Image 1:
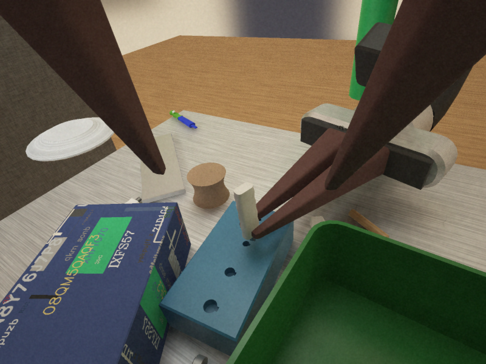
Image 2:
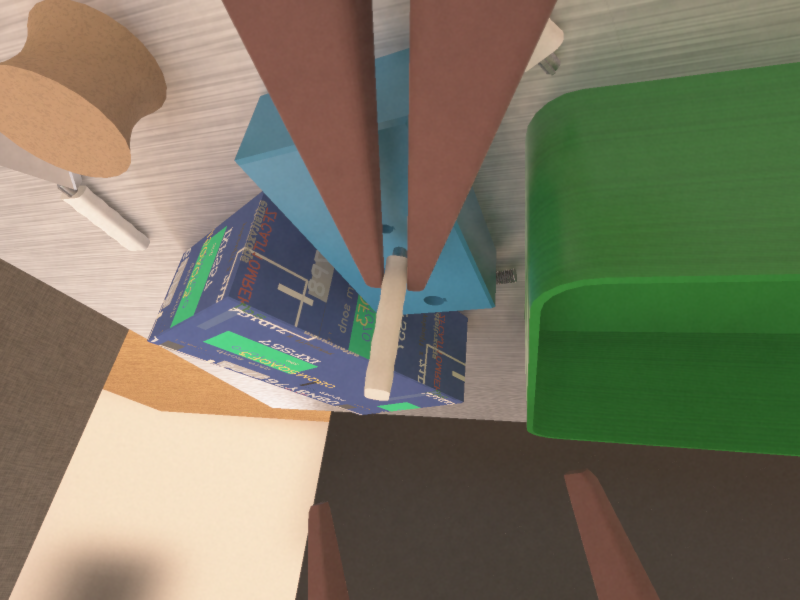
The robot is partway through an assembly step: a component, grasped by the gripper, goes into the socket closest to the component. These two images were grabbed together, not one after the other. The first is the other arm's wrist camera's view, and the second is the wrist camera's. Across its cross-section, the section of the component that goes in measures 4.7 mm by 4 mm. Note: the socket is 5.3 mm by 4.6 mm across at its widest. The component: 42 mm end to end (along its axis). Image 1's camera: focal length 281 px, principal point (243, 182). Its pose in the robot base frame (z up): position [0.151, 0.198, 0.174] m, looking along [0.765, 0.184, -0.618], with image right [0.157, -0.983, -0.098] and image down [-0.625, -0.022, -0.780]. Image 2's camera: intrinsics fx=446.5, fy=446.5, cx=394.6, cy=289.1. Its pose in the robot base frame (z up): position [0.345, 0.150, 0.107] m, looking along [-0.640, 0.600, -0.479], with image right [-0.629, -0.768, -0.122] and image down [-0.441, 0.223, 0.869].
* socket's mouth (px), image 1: (245, 243)
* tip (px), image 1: (252, 238)
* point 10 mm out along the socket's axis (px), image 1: (244, 233)
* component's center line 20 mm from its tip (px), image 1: (248, 216)
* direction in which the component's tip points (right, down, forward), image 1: [0.14, 0.77, 0.62]
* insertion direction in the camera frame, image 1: [0.10, 0.78, 0.62]
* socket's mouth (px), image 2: (385, 229)
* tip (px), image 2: (400, 250)
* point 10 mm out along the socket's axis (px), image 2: (380, 256)
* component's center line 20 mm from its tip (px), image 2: (390, 313)
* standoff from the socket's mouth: 8.2 mm
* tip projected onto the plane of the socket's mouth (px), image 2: (403, 227)
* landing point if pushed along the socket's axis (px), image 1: (253, 246)

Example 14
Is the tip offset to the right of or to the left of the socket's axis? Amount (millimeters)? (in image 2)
5.3 mm right

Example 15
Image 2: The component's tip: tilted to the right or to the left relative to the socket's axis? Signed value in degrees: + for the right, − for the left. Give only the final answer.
+1

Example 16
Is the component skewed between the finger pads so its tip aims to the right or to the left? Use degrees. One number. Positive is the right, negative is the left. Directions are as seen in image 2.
+2

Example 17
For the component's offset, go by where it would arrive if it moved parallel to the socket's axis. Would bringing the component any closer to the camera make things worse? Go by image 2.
Yes

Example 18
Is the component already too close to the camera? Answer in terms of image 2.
Yes

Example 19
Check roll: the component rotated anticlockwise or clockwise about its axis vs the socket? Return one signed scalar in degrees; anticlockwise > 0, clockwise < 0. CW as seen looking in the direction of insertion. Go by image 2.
-26

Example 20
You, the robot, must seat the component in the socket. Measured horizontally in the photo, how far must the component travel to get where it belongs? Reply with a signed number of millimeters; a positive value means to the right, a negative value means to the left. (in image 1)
-4.6 mm

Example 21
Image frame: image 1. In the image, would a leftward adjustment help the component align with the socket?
Yes
